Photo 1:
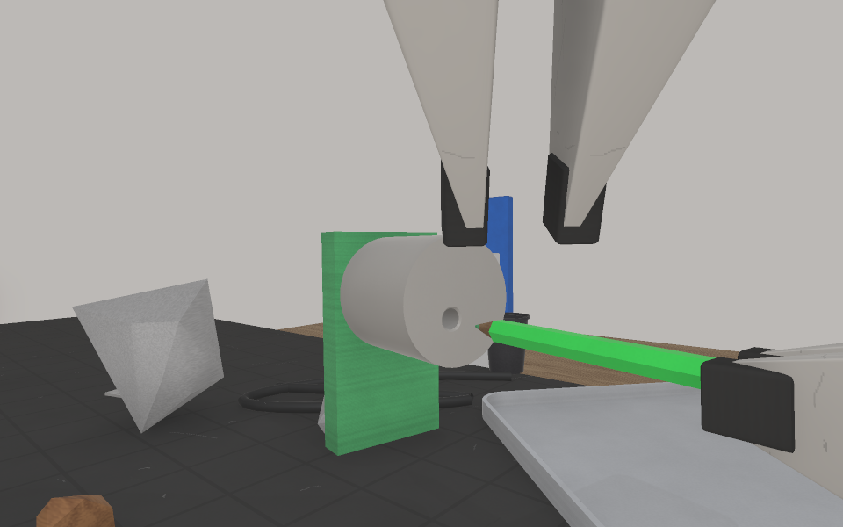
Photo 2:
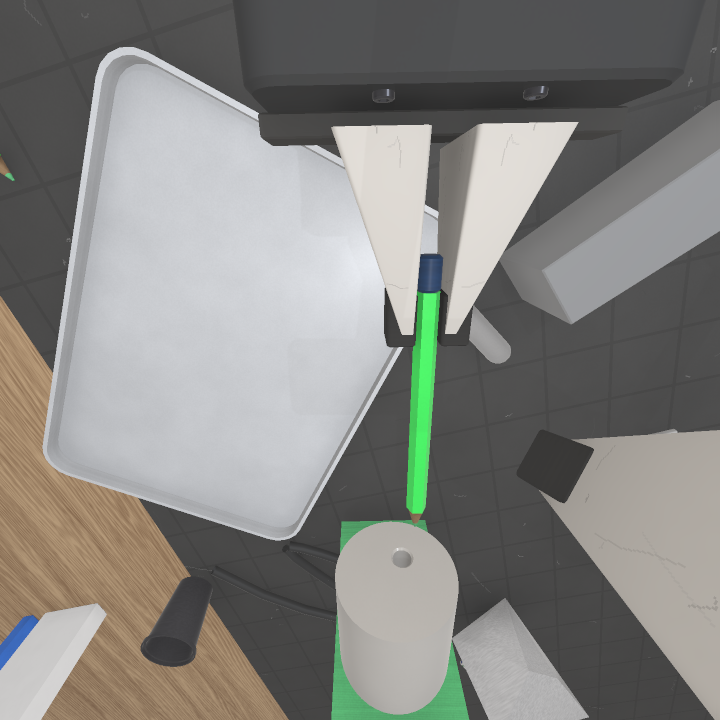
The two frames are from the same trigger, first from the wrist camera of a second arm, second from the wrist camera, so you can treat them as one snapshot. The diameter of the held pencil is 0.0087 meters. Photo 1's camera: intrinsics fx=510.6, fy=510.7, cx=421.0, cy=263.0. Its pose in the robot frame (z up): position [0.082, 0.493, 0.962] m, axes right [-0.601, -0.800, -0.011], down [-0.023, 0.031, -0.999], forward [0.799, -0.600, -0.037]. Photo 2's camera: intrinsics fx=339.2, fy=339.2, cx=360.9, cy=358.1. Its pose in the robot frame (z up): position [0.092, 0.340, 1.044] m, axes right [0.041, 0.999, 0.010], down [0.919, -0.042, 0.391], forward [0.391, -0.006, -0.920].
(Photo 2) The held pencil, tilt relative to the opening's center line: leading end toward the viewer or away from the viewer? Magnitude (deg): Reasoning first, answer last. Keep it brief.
If it were straight, the held pencil would be seen about 41° from end-on
It's seen about 42° from end-on
Its tail end leans 42 - 41 = 1° away from the viewer, so its leading end points toward the viewer
Answer: Toward, 1°

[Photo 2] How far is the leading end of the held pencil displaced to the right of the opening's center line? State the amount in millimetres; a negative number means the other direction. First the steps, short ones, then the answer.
Leading end at [414, 526], opening at [402, 557]
Gap along the axis ≈ 21.0 mm
Pushed straight in, it lands at [412, 557]
Its miss has a component of 10.9 px to the right
Scale that way ≈ 2.1 px/mm
Offset = 10.9 / 2.1 = 5.2 mm
Answer: 5.2

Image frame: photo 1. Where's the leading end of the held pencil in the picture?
[475, 326]

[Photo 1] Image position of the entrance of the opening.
[451, 319]

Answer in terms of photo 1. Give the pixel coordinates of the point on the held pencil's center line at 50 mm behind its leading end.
[586, 348]

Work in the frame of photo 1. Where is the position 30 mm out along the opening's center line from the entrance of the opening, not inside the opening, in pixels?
[502, 328]

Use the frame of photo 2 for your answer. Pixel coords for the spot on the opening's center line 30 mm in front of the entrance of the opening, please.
[404, 511]

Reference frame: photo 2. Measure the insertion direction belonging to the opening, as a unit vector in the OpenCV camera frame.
[0.02, 0.92, 0.39]

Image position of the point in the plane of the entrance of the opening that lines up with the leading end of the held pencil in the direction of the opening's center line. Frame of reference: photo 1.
[441, 319]
